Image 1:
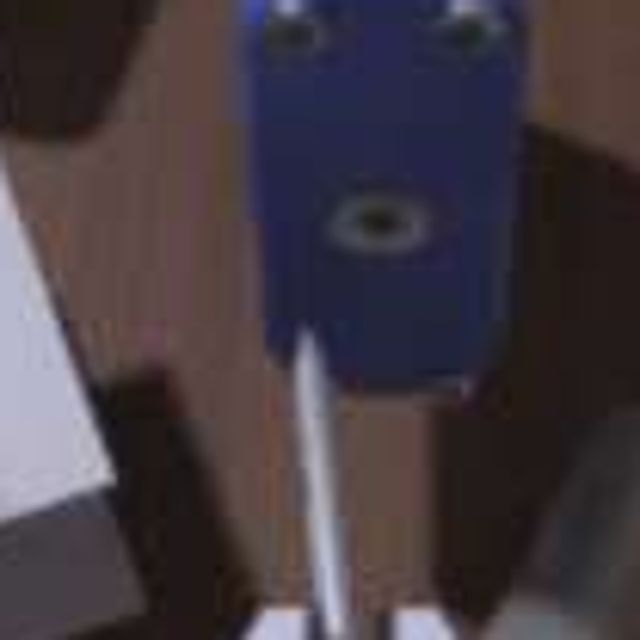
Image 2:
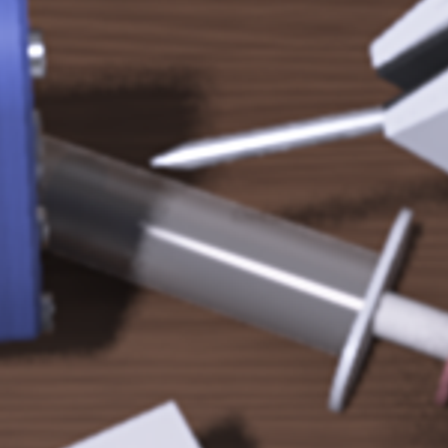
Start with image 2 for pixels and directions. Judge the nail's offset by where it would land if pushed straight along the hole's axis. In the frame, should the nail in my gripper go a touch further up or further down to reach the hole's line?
up
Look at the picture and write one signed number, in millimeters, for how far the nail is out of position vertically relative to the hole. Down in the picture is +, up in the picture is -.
+2.9 mm
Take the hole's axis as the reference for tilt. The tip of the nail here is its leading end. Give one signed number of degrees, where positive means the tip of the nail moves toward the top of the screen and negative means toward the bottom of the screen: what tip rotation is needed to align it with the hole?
7.1
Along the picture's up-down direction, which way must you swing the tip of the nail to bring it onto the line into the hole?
Upward
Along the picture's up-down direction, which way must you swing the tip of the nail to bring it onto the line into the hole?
Upward
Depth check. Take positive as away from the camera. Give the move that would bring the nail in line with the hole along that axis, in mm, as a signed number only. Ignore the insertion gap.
+7.4
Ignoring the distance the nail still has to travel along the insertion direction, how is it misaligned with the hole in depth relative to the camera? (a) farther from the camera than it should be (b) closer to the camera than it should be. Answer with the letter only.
b
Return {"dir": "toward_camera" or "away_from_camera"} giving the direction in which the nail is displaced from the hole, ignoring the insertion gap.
{"dir": "toward_camera"}
